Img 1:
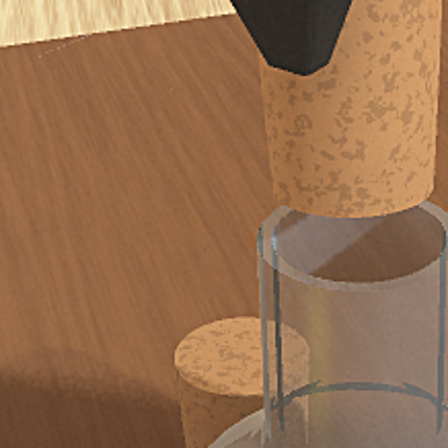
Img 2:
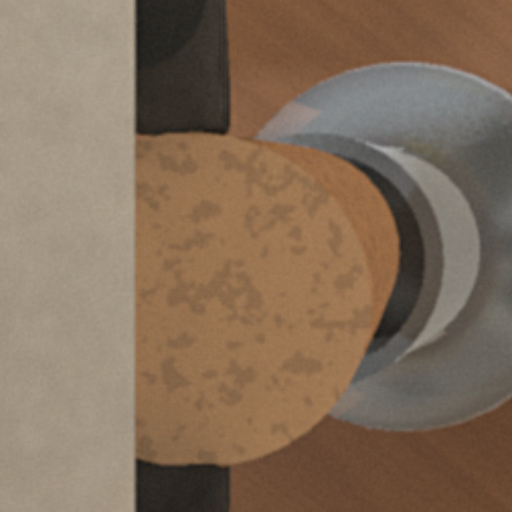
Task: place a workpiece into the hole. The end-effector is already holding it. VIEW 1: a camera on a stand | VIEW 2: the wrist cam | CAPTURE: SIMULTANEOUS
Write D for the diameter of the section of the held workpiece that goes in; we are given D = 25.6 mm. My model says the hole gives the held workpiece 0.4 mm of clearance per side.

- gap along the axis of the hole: 0.93 cm
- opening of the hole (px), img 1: (358, 236)
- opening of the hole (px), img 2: (314, 261)
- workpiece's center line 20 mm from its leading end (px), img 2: (242, 278)
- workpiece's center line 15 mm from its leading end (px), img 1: (349, 90)
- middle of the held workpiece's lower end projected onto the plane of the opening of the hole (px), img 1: (353, 240)
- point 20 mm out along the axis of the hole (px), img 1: (357, 117)
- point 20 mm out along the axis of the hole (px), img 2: (258, 269)
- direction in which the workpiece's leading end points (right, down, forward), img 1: [0.06, 0.94, 0.34]
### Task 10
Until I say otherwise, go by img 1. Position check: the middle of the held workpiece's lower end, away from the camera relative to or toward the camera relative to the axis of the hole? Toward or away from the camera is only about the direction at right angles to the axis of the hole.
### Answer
toward
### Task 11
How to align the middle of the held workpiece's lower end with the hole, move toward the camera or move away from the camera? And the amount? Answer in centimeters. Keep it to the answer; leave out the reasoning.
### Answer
0.12 cm away
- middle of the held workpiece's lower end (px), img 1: (352, 186)
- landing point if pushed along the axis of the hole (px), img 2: (314, 248)
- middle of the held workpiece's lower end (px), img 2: (291, 251)
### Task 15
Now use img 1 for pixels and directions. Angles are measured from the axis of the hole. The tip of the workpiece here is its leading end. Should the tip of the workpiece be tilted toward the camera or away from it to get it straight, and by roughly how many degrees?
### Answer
Away from the camera, 6.8°
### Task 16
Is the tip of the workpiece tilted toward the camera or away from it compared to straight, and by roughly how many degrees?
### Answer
Toward the camera, 6.8°
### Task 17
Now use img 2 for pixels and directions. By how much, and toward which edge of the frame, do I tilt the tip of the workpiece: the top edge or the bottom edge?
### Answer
5.6° toward the bottom edge
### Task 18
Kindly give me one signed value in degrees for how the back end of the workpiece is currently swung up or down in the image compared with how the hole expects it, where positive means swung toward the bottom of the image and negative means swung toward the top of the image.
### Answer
+5.6°
